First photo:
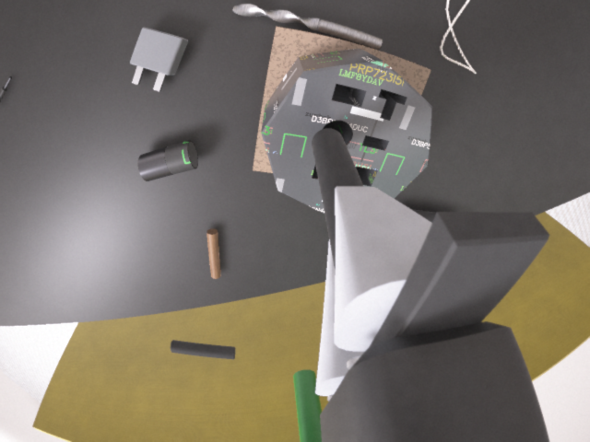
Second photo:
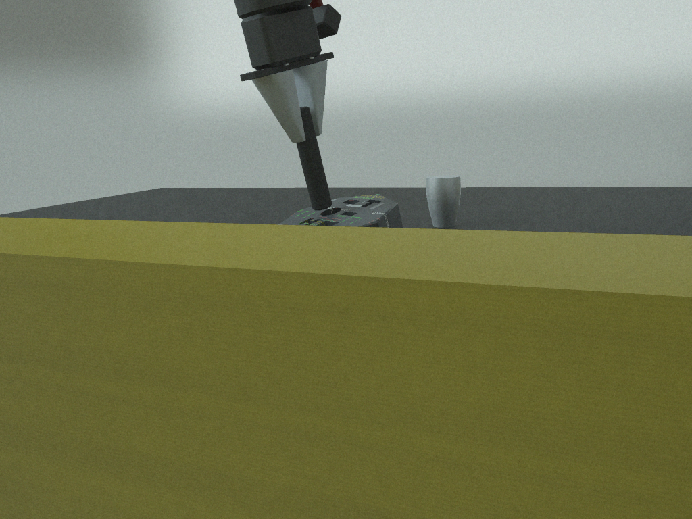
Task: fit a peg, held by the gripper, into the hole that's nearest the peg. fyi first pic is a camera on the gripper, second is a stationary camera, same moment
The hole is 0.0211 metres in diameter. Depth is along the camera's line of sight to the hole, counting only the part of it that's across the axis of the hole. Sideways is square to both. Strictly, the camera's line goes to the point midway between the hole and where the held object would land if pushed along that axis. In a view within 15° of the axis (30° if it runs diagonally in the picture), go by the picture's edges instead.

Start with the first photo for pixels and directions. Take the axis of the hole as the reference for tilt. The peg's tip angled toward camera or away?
away
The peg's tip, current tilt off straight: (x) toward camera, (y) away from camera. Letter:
y
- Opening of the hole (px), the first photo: (336, 134)
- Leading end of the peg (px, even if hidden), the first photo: (327, 141)
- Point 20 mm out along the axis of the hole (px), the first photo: (342, 149)
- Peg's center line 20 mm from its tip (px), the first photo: (331, 156)
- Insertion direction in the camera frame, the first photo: [-0.05, -0.68, 0.73]
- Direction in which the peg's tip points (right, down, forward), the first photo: [-0.03, -0.66, 0.75]
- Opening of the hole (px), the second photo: (330, 211)
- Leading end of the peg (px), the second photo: (322, 207)
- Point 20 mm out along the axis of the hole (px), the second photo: (325, 192)
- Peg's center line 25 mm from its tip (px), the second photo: (316, 183)
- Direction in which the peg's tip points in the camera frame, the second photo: [0.22, 0.93, 0.31]
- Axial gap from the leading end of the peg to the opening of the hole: 5 mm
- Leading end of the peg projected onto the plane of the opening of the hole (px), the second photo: (323, 212)
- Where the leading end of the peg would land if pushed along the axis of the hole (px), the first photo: (326, 138)
